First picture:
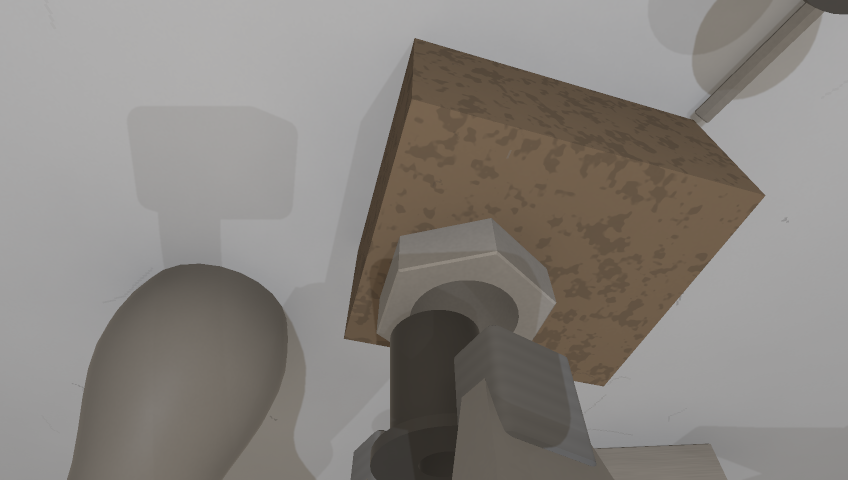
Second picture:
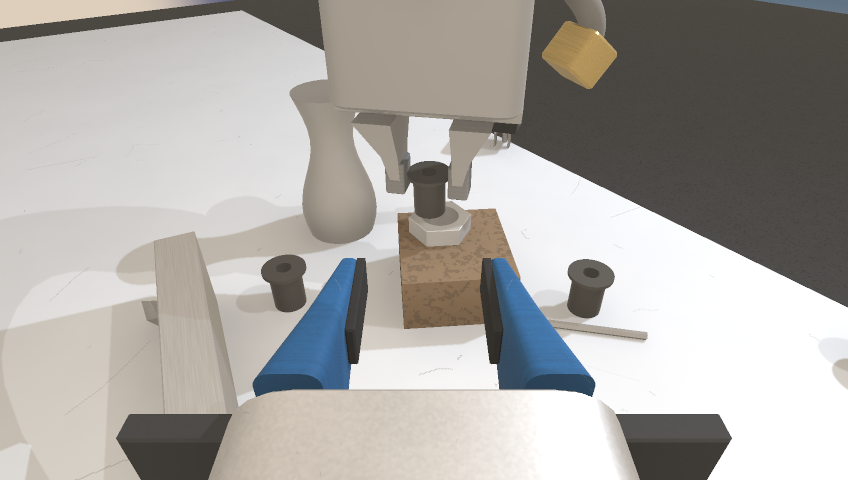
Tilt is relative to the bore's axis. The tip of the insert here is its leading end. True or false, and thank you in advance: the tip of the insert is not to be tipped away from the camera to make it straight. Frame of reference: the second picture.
True
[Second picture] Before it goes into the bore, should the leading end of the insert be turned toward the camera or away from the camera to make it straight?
toward
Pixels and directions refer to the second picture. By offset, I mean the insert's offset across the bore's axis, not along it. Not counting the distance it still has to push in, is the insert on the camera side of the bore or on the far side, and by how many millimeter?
On the far side, 3.8 mm.
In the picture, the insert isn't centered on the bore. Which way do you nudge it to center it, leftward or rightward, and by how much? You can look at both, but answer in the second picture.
Rightward, 5.9 mm
